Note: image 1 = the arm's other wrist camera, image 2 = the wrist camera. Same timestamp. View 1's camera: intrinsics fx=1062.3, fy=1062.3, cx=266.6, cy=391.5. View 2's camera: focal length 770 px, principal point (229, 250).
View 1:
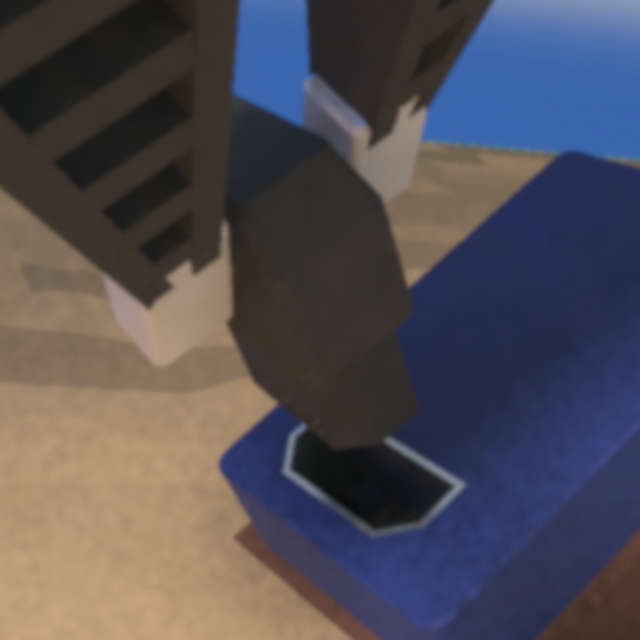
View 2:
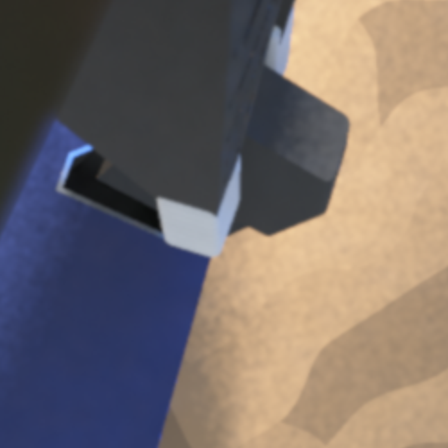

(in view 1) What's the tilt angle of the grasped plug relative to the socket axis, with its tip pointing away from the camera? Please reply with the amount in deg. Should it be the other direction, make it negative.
2
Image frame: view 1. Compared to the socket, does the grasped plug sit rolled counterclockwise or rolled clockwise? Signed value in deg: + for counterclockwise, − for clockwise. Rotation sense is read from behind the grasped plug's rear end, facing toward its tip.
-4
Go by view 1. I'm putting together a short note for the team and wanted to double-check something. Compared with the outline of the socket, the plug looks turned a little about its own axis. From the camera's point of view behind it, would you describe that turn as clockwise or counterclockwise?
Clockwise
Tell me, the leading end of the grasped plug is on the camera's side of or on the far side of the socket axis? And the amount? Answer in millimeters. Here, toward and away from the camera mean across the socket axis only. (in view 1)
2.7 mm to the far side
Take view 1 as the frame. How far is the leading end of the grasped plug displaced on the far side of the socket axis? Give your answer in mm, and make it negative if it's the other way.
2.7
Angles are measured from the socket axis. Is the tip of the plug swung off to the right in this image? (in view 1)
No.
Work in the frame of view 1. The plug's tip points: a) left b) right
a
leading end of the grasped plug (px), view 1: (325, 391)
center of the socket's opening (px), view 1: (359, 471)
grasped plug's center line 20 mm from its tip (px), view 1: (271, 257)
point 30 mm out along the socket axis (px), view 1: (269, 282)
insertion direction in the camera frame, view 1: [0.35, 0.67, 0.66]
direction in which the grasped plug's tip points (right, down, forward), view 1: [0.30, 0.66, 0.69]
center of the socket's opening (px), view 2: (130, 190)
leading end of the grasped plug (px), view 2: (168, 185)
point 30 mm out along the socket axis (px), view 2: (216, 133)
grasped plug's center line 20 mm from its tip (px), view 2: (224, 147)
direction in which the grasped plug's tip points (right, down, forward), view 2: [-0.45, 0.19, 0.87]
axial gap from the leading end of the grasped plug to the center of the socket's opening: 11.2 mm
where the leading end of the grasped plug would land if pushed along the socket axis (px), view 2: (140, 203)
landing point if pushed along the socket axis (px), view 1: (355, 454)
